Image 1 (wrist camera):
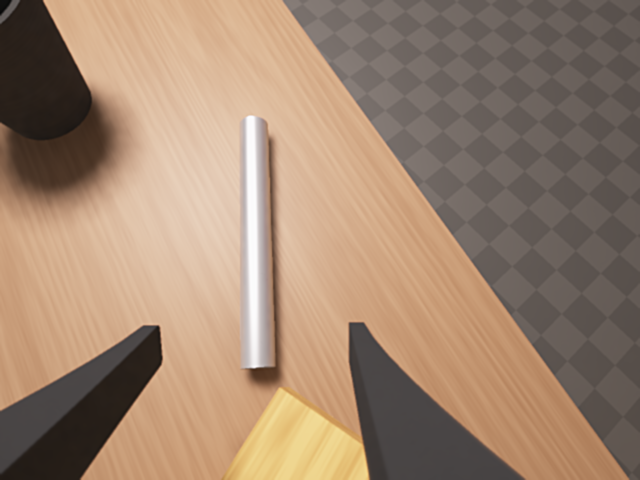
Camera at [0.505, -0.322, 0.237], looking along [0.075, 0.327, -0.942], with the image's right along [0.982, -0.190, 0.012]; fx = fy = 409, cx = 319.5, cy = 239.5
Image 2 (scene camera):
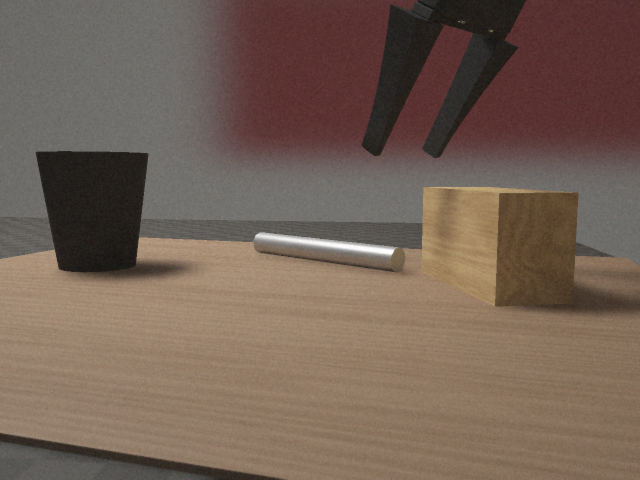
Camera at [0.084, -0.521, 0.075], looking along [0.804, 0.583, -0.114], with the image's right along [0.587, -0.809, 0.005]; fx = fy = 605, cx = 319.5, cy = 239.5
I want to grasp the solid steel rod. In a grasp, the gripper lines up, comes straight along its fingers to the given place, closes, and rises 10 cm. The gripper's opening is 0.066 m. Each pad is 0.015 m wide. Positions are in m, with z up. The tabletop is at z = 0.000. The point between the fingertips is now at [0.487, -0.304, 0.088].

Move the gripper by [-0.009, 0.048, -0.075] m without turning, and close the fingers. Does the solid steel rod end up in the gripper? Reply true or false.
true

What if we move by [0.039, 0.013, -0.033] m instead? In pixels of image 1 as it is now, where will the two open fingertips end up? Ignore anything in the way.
[274, 305] and [421, 303]

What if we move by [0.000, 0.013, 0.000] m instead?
[159, 308] and [341, 305]

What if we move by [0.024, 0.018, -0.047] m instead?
[243, 306] and [380, 304]

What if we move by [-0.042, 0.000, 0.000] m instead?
[39, 366] and [231, 363]
